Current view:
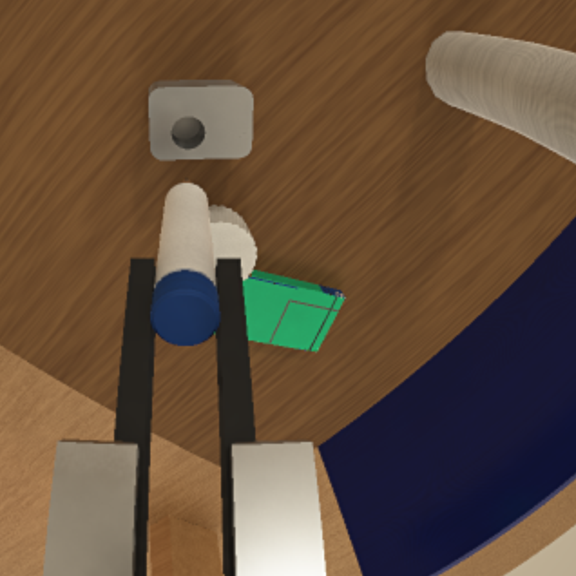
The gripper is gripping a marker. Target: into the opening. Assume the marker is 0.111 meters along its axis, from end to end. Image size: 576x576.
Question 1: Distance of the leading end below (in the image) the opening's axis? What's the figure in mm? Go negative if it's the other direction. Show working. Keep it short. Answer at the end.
Leading end at (186, 180), opening at (188, 133)
Gap along the axis ≈ 38.2 mm
Pushed straight in, it lands at (180, 159)
Its miss has a component of 25.8 px down in the image
Scale that way ≈ 1.82 px/mm
Offset = 25.8 / 1.82 = 14.2 mm
Final answer: 14.2

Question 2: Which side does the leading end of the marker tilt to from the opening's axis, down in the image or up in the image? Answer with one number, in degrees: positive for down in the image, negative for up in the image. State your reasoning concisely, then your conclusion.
Leading end at (186, 180)
50 mm back along its center line: (186, 222)
If it were straight, that would be at (198, 222)
The difference has a component of 0.6 px up in the image
At about 2.58 px/mm, that's 0.6 / 2.58 = 0.2 mm
Its rear end leans asin(0.2 / 50) = 0° that way
Final answer: 0

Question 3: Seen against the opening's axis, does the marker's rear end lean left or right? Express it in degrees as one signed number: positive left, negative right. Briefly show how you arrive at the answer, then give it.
Leading end at (186, 180)
50 mm back along its center line: (186, 222)
If it were straight, that would be at (198, 222)
The difference has a component of 11.8 px left
At about 2.8 px/mm, that's 11.8 / 2.8 = 4.2 mm
Its rear end leans asin(4.2 / 50) = 5° that way, so its leading end points right
Final answer: 5

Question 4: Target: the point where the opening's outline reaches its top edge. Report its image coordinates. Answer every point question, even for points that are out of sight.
(188, 116)

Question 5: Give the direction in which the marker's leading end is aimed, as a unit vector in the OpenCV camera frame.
[0.00, -0.50, 0.86]
